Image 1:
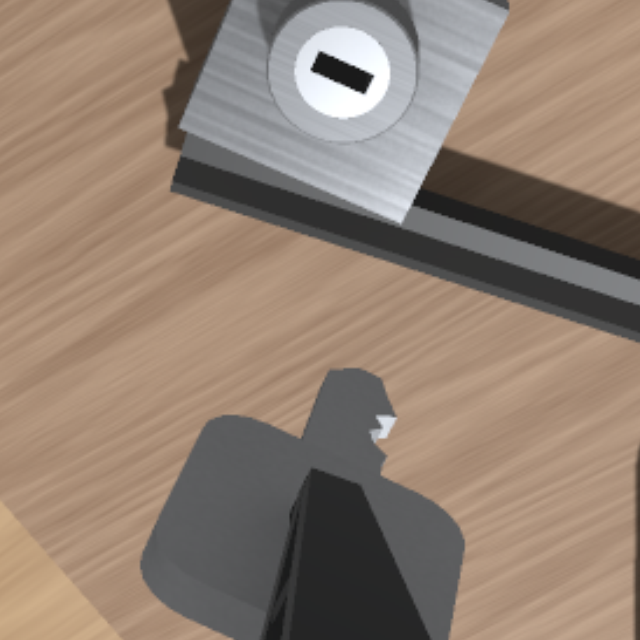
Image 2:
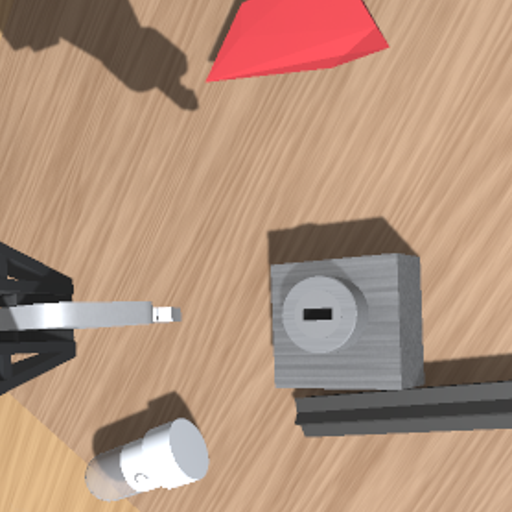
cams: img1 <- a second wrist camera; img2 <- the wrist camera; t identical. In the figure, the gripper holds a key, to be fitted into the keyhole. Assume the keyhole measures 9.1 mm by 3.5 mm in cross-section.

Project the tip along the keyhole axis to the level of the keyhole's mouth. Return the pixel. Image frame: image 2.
(342, 314)
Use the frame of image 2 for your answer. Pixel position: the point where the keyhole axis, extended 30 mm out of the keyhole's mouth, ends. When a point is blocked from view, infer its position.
(271, 314)
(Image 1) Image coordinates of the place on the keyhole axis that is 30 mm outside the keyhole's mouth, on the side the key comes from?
(331, 147)
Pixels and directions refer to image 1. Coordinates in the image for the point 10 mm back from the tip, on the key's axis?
(350, 429)
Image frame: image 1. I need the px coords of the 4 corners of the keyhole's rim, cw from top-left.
(319, 50), (374, 75), (365, 95), (310, 70)
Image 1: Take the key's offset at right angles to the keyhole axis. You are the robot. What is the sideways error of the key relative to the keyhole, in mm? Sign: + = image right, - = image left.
+6.9 mm
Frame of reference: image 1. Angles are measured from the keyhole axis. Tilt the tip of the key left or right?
Left
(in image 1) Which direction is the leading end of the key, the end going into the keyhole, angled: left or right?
right
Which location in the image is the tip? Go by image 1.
(365, 383)
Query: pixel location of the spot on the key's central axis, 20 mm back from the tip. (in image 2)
(107, 316)
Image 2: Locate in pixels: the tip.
(176, 314)
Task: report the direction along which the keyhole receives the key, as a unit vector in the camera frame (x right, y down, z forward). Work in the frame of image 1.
[0.03, -0.45, 0.89]
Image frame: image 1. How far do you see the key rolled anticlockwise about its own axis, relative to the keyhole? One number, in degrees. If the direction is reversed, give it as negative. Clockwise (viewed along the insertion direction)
1
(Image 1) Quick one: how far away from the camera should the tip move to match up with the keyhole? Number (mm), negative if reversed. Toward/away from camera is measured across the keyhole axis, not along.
-2.7
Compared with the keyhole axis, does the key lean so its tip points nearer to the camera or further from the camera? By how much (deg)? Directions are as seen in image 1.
2 degrees further
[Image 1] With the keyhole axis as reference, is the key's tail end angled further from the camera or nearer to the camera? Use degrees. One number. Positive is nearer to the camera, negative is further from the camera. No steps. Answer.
2
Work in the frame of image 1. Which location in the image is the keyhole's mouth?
(342, 72)
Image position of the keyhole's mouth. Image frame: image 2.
(317, 314)
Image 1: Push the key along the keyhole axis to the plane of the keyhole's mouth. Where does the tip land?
(385, 94)
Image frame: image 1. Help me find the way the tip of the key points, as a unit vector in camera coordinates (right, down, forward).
[0.15, -0.41, 0.90]
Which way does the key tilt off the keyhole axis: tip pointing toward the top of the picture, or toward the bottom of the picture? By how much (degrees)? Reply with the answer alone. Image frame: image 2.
1 degree up
